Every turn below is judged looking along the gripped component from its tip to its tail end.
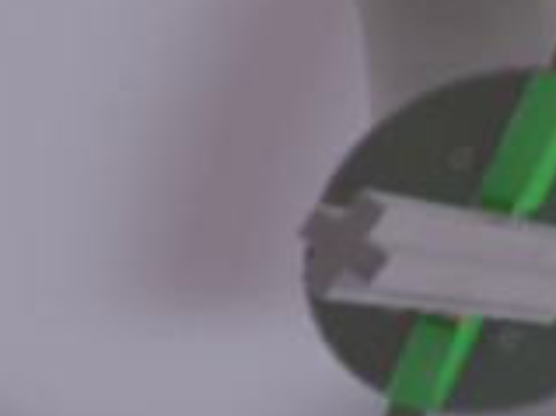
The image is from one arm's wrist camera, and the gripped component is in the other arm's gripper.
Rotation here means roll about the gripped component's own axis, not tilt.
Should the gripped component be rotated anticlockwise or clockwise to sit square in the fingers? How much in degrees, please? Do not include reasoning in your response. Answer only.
Anticlockwise, 15 degrees
